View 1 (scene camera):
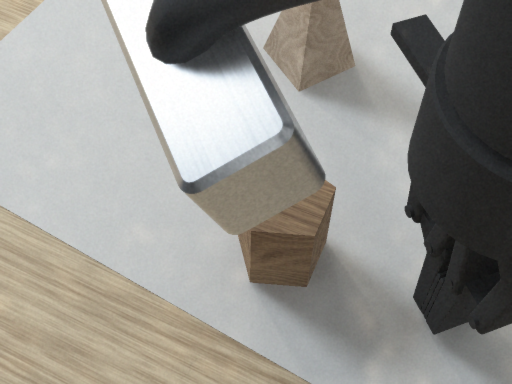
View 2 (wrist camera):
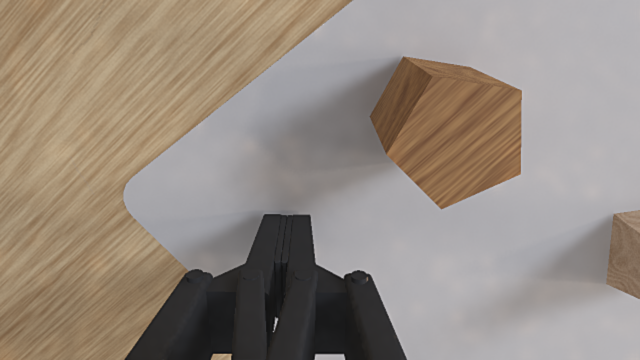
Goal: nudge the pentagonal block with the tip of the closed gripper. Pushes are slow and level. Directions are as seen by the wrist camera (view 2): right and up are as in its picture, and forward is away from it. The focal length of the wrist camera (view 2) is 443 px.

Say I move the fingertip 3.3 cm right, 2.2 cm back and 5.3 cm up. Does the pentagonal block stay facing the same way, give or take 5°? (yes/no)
no

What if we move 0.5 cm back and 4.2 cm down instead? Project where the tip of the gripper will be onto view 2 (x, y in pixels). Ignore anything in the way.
[286, 358]
